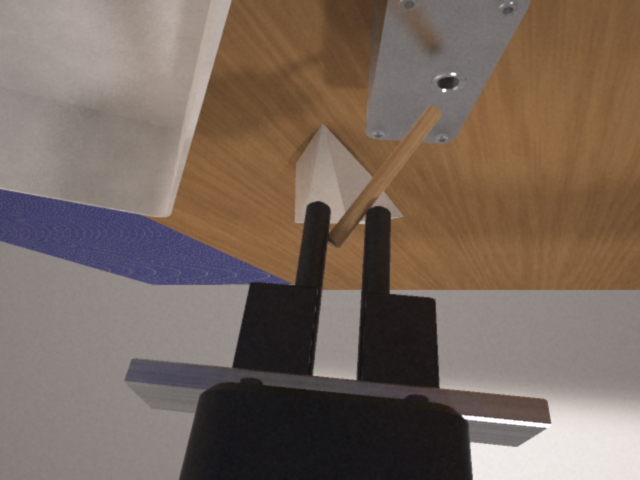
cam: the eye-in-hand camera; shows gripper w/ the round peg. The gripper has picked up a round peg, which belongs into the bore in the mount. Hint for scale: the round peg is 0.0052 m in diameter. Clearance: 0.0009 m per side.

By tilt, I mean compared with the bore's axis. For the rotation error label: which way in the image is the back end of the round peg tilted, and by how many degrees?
Left, 32°

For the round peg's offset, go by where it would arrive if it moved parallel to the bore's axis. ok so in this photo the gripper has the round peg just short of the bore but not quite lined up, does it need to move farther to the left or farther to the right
farther to the right

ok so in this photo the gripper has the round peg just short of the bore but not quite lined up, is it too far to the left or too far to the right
too far to the left

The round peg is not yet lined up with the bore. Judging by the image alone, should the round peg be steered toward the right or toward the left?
Toward the right

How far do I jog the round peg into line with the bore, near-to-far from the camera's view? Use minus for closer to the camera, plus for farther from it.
+1.2 mm

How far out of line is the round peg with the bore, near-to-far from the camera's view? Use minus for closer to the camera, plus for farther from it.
-1.2 mm

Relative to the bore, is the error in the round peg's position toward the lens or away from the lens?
Toward the lens
